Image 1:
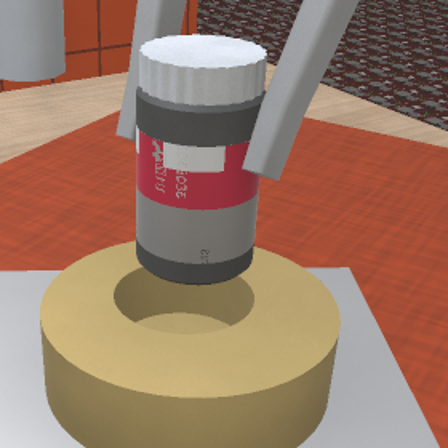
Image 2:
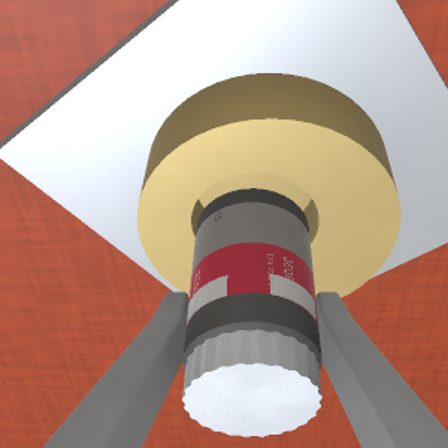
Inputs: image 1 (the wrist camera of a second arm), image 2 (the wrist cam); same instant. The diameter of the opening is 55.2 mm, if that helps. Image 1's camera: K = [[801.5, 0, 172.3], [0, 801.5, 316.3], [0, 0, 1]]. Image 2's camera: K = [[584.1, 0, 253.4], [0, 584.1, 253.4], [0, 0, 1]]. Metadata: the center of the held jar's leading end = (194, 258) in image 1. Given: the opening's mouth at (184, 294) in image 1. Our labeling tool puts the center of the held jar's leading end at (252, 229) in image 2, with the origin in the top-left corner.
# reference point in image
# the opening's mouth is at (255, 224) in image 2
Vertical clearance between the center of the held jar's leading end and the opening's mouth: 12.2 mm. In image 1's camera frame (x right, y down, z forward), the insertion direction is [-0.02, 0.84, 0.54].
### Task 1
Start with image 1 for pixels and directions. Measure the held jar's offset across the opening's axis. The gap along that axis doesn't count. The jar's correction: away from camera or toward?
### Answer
Toward the camera.

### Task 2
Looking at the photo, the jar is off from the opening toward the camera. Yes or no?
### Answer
No

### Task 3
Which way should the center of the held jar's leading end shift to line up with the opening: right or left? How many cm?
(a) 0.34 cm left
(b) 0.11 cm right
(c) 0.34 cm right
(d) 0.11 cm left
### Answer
a

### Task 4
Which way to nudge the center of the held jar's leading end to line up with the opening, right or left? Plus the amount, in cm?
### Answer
0.34 cm left

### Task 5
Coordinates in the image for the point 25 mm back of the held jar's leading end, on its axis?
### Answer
(196, 199)

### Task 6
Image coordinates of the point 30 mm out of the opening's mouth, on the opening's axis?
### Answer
(186, 225)

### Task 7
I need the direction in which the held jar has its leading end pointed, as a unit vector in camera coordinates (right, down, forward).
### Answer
[-0.02, 0.84, 0.54]

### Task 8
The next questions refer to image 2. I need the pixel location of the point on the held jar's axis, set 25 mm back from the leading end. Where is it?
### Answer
(252, 274)

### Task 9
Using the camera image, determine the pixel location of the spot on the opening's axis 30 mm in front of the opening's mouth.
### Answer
(255, 275)

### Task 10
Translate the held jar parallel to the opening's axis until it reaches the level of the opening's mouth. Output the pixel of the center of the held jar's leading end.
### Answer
(252, 209)

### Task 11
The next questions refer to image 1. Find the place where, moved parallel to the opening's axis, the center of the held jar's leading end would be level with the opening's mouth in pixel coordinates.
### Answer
(193, 285)
